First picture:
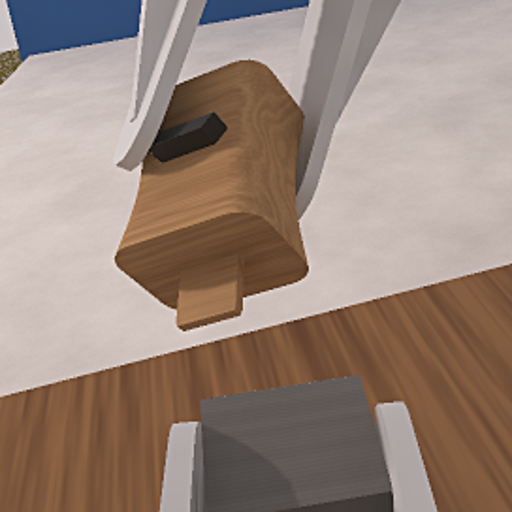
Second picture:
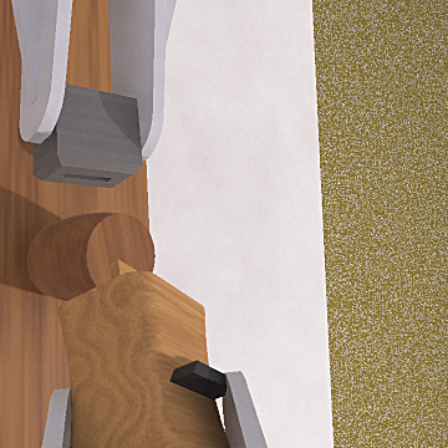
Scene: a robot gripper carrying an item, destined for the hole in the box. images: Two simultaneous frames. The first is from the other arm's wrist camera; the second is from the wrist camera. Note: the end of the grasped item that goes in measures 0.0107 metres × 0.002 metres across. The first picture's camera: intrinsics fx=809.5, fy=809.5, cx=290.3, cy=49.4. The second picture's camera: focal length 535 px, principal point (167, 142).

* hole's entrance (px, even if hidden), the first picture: (283, 415)
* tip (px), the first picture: (208, 321)
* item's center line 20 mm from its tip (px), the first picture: (216, 212)
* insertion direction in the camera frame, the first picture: [0.14, 0.38, -0.91]
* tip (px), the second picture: (129, 270)
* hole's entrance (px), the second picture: (87, 177)
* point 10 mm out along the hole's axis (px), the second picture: (89, 222)
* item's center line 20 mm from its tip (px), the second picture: (141, 362)
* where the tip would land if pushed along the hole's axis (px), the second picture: (122, 181)
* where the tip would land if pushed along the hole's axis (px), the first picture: (216, 427)
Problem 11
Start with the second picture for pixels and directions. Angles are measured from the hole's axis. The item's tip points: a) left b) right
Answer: a
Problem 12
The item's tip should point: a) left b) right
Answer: b
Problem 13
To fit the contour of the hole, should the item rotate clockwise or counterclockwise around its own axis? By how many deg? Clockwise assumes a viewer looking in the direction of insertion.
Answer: 26 deg counterclockwise
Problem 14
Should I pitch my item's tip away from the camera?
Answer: No.
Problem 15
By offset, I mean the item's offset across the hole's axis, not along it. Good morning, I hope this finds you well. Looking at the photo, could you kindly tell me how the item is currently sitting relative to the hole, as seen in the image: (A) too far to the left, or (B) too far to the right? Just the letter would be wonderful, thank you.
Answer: B
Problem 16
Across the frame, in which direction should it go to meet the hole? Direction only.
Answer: left
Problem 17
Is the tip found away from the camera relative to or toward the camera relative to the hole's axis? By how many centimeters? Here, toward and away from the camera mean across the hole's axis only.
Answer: 0.4 cm away
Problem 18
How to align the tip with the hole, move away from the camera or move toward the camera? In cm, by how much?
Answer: 0.4 cm toward
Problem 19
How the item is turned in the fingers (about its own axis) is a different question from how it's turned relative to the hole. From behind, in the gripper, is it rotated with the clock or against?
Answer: against
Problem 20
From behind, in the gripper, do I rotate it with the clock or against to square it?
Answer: with
